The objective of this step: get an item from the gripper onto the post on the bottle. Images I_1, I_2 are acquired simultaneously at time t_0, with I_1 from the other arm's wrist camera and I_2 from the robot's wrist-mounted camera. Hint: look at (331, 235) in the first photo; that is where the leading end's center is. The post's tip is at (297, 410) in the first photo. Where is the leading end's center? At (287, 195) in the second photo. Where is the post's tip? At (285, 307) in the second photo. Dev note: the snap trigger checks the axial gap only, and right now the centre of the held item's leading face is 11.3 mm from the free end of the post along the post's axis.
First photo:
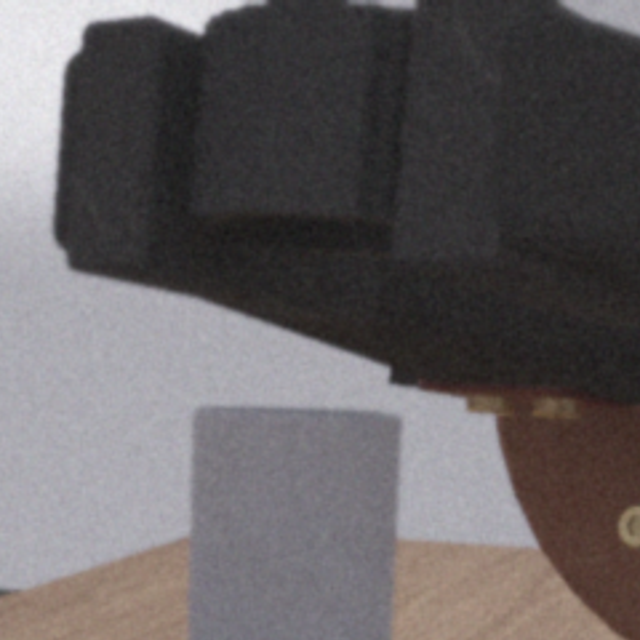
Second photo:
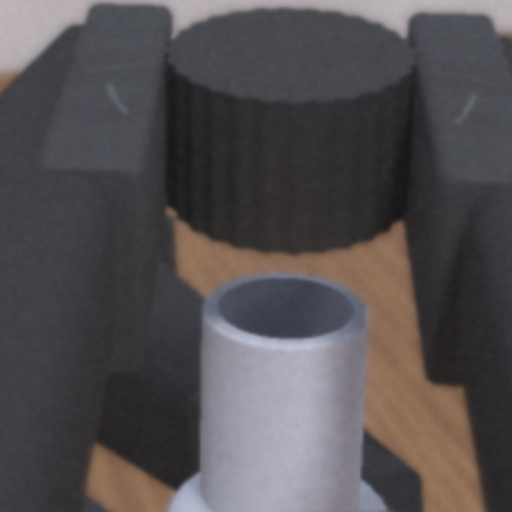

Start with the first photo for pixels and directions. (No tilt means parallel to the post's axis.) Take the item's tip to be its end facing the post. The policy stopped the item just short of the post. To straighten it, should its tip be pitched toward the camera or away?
Its tip should be pitched away from the camera.
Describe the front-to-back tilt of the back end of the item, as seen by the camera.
Leaning away from the camera
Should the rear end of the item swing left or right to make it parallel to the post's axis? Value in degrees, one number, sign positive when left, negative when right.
3
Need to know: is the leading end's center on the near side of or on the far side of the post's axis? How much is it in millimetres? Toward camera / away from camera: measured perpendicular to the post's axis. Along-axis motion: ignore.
2.3 mm to the far side
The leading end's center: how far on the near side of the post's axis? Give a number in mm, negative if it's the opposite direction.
-2.3
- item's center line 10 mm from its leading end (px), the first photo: (346, 77)
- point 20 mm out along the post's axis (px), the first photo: (309, 91)
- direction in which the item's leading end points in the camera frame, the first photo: [-0.09, 0.98, 0.16]
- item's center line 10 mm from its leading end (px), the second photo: (290, 79)
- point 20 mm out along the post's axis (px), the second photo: (292, 80)
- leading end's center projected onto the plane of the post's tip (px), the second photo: (283, 323)
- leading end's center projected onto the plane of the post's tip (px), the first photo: (324, 410)
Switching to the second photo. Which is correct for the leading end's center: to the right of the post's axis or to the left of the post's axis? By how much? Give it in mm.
0.2 mm left
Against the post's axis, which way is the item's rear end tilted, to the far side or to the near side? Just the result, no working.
near side
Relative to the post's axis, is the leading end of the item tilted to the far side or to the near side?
far side
